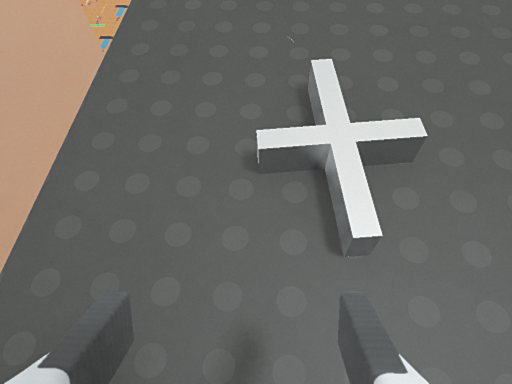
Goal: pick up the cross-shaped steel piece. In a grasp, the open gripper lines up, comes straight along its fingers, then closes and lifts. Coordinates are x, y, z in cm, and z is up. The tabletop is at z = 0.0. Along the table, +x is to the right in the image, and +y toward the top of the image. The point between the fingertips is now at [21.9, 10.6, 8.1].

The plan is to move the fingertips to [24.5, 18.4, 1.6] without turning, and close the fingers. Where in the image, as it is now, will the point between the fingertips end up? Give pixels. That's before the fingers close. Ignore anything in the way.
[295, 200]

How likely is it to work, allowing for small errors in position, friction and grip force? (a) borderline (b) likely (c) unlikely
c
